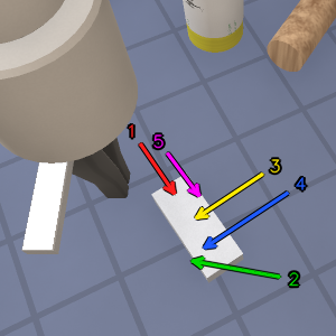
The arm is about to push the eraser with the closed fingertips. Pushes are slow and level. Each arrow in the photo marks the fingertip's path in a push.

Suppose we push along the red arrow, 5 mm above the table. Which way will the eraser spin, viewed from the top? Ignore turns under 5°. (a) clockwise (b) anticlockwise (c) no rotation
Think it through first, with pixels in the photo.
The push goes from (140, 144) to (173, 192).
In the photo, it goes mostly down.
The center of mass is at (197, 226).
The push's line passes through the center of mass.
Pushing down, through the center of mass, slides it with almost no turn.
Answer: c
